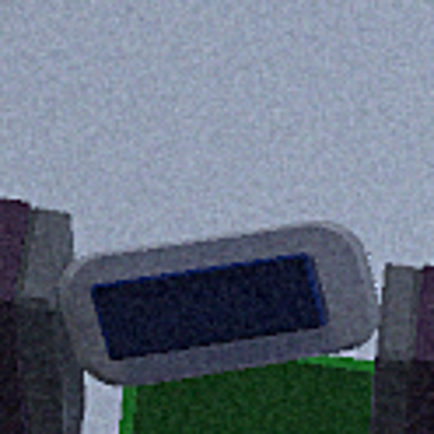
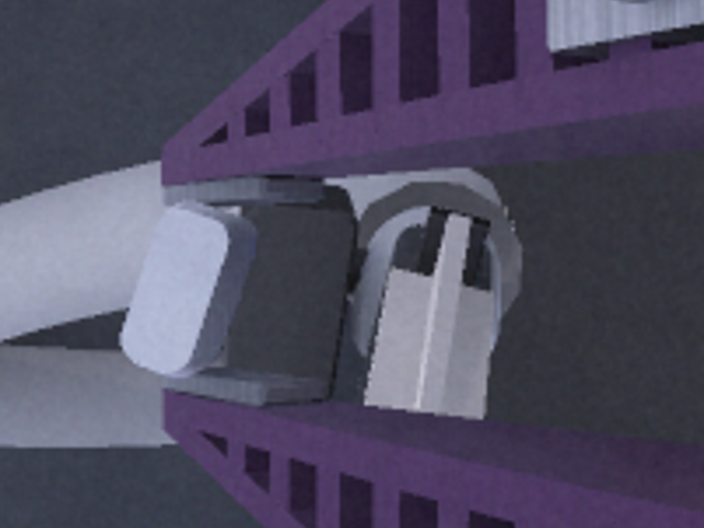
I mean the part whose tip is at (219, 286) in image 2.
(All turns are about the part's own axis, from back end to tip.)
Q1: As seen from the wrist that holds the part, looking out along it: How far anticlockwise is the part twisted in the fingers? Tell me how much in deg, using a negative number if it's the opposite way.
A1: -18.8
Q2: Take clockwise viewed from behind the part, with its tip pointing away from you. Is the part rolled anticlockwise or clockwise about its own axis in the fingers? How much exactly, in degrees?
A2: 18.8° clockwise
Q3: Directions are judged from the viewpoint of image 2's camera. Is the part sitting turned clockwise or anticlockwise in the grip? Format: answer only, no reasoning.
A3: Clockwise
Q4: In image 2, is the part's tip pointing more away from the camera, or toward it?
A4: Away
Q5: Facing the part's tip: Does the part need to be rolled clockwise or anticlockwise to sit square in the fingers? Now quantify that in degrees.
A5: 18.8° clockwise
